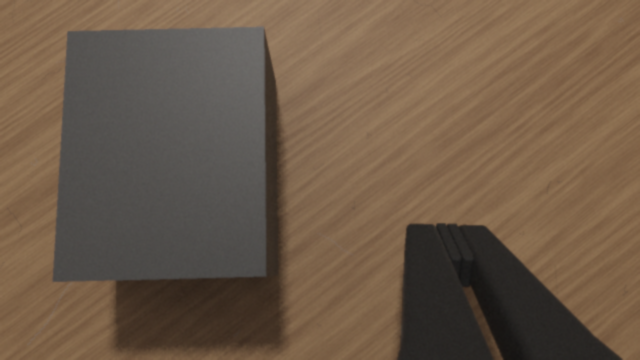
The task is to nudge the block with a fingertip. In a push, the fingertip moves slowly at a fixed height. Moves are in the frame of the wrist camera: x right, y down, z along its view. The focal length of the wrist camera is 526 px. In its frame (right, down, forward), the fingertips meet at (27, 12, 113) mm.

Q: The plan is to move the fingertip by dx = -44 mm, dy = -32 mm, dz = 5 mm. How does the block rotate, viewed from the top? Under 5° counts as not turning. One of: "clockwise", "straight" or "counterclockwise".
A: counterclockwise

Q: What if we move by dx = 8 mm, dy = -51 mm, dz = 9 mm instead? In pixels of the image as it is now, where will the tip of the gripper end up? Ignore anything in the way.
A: (471, 13)

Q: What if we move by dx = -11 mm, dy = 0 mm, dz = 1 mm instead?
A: (393, 236)
